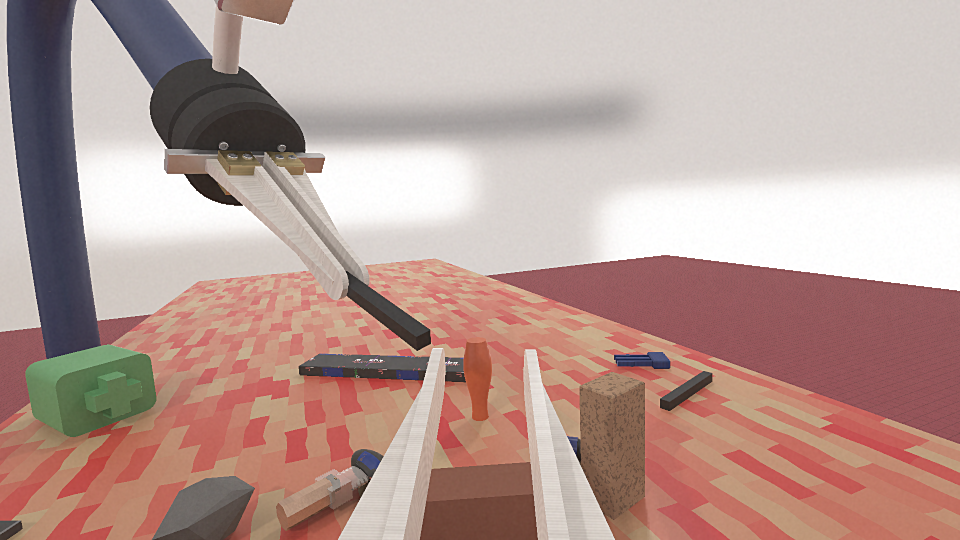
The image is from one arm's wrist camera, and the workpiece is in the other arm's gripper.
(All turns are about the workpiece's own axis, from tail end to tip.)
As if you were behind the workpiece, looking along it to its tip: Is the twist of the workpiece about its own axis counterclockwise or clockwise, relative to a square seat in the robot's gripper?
clockwise
